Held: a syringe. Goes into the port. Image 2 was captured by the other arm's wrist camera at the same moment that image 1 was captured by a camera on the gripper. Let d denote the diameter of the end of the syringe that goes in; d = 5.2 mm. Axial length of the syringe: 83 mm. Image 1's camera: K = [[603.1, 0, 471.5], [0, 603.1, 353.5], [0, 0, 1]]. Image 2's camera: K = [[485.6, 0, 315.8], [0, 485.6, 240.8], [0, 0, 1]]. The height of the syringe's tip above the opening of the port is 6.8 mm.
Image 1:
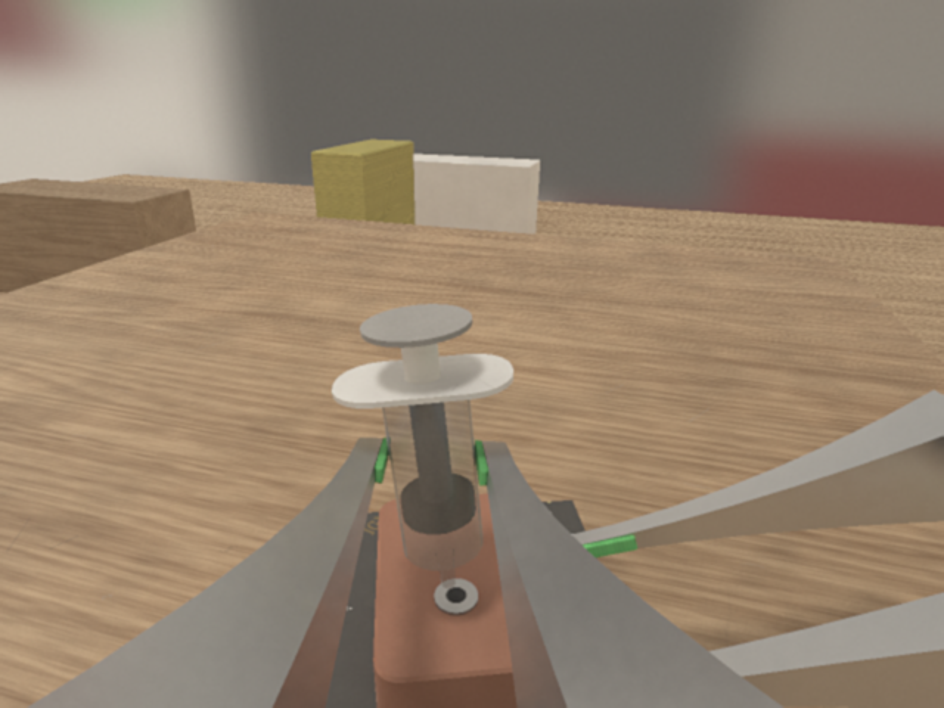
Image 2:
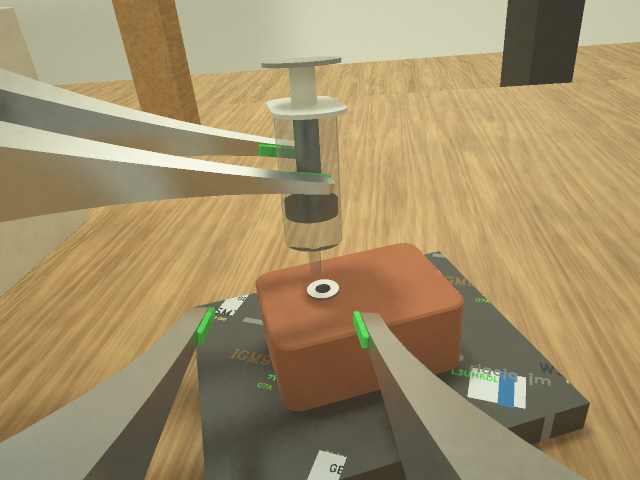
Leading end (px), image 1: (448, 583)
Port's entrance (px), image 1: (456, 595)
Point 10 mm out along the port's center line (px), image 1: (456, 570)
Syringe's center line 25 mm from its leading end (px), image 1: (439, 513)
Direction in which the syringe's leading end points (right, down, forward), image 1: [0.08, 0.92, 0.37]
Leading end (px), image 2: (316, 272)
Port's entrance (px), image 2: (322, 288)
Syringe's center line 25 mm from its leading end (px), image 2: (312, 216)
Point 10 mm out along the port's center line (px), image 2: (320, 268)
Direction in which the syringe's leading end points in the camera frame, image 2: [0.06, 0.91, 0.40]
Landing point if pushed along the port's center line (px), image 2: (317, 286)
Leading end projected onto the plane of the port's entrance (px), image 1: (448, 599)
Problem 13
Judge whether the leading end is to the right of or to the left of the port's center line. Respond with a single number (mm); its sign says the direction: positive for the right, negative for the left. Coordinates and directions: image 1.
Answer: -2.4
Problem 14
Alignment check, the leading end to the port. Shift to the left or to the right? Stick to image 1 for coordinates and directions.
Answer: Right
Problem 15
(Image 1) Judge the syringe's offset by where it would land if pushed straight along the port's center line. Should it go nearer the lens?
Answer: No
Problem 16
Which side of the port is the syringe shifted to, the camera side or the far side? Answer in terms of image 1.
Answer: The camera side, 1.9 mm.
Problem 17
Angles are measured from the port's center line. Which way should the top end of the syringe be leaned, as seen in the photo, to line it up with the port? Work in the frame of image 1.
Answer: Right
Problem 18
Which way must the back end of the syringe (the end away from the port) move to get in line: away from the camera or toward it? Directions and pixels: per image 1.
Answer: Toward it
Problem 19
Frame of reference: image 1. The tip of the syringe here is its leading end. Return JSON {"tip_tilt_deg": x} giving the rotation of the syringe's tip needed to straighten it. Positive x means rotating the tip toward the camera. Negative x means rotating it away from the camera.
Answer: {"tip_tilt_deg": -3}
